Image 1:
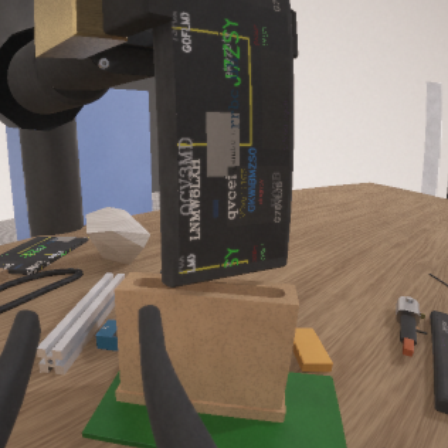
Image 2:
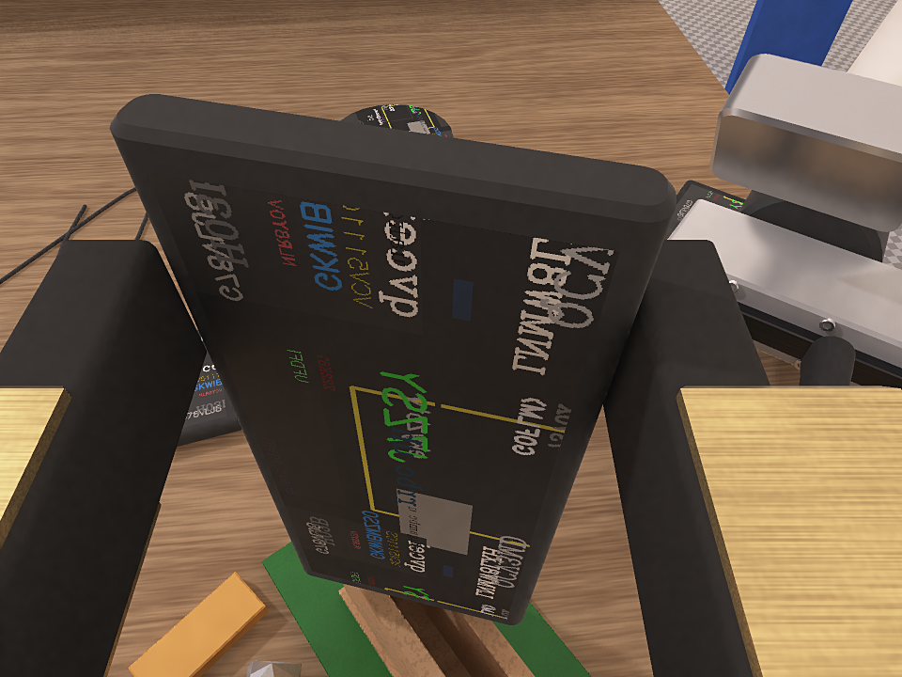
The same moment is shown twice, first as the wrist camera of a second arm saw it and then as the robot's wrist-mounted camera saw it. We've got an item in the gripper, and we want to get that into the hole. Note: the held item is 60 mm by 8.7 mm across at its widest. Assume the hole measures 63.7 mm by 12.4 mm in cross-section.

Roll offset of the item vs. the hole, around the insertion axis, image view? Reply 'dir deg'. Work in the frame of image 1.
ccw 39

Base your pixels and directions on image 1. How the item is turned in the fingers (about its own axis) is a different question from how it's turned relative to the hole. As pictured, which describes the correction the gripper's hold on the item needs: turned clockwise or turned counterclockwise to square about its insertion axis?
It needs to be turned counterclockwise.

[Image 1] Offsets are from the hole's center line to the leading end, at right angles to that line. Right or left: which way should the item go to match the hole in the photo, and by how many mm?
Left, 8.6 mm

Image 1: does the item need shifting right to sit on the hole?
no
